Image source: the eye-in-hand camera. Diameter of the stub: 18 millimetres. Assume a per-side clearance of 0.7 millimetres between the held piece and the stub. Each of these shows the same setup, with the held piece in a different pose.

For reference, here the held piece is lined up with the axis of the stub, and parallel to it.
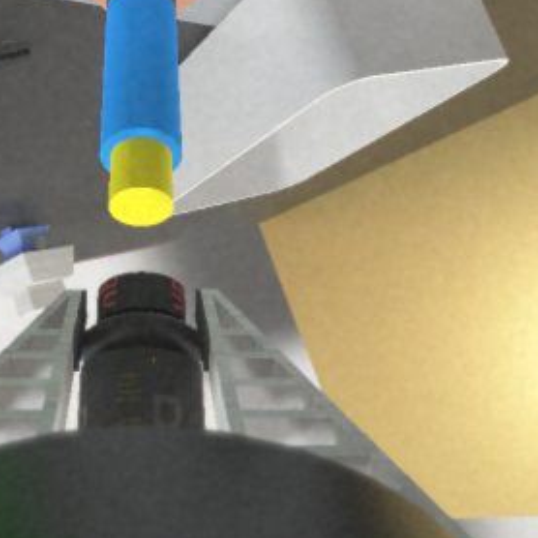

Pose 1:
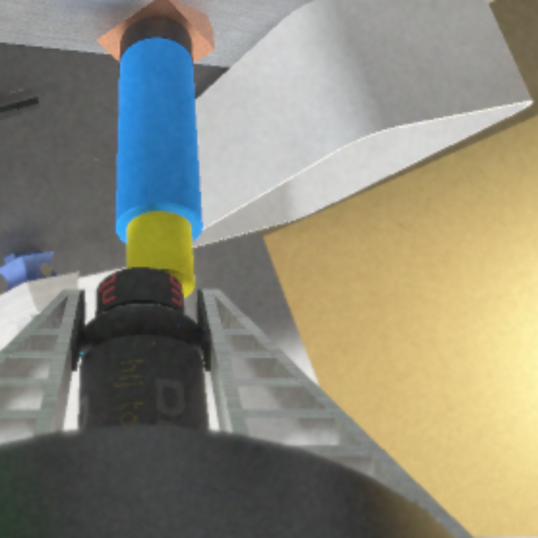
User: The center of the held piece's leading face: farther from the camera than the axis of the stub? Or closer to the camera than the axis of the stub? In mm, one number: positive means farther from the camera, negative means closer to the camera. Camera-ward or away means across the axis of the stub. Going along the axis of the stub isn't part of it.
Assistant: -2.7
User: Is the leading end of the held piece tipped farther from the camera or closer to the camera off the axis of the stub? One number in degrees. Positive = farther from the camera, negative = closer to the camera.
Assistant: 7
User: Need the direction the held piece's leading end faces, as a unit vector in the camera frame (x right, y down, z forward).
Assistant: [-0.03, -0.76, 0.65]

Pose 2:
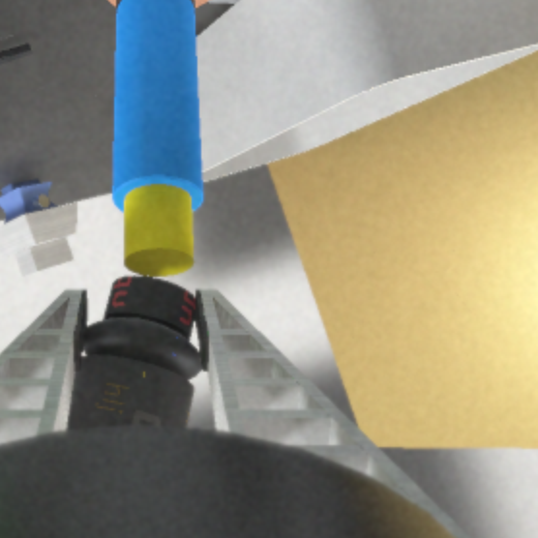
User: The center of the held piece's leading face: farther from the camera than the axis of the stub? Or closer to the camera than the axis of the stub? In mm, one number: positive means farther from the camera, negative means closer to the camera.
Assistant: 4.0
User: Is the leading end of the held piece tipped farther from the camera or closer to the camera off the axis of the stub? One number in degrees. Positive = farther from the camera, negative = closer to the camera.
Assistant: 0
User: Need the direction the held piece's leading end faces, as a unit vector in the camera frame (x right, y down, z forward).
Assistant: [0.23, -0.88, 0.42]

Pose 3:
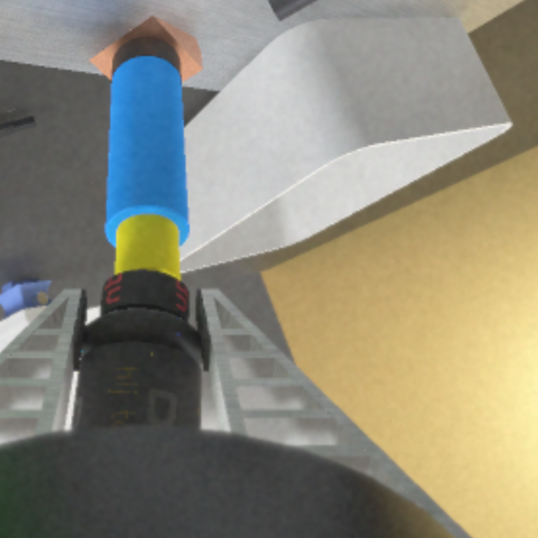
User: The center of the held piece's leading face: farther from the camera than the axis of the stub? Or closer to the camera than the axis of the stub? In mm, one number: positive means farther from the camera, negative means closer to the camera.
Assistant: -7.8
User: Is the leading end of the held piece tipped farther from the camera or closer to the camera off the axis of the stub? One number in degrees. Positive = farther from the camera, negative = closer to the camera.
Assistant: -1
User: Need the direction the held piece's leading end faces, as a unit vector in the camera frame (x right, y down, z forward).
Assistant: [0.07, -0.80, 0.59]

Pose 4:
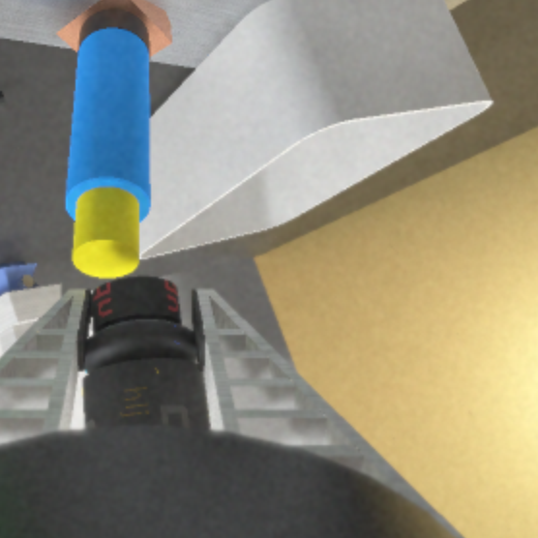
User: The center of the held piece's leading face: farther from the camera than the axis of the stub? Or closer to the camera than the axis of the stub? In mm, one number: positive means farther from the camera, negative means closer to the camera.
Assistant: -1.8
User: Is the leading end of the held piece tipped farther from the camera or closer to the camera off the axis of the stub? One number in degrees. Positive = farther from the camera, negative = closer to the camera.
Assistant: -9
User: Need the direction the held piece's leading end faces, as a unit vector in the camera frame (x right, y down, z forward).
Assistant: [-0.10, -0.89, 0.45]

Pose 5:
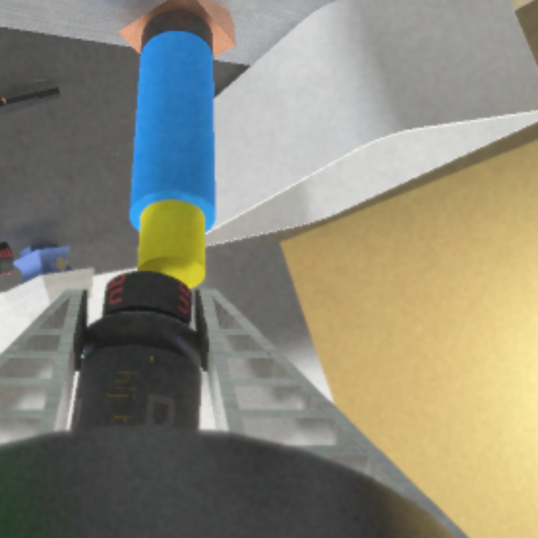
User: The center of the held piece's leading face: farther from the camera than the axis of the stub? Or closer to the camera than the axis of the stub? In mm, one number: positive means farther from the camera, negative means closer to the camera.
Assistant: -2.6
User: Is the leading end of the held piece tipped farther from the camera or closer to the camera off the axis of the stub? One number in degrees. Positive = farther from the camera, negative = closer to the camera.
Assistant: 0
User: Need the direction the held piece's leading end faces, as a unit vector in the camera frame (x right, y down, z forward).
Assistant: [0.10, -0.82, 0.56]

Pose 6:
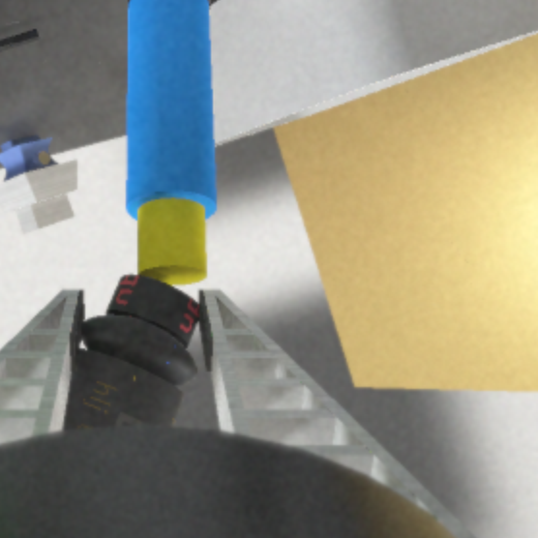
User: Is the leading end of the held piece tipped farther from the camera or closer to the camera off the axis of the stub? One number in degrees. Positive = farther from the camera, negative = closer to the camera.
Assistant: 2
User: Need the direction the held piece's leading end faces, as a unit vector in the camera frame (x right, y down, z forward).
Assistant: [0.38, -0.86, 0.34]

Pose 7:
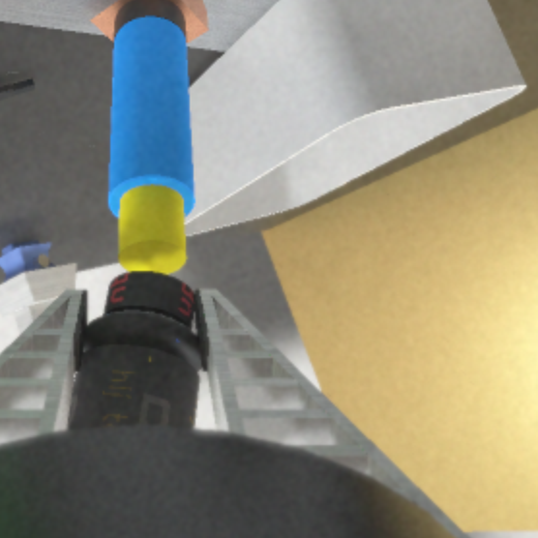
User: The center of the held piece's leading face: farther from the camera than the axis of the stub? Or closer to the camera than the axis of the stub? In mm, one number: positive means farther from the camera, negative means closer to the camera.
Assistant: 0.0
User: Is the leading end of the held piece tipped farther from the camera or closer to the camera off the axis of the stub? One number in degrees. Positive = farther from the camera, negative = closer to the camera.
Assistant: 0
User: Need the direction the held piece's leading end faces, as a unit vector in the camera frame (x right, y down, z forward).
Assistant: [0.15, -0.82, 0.55]
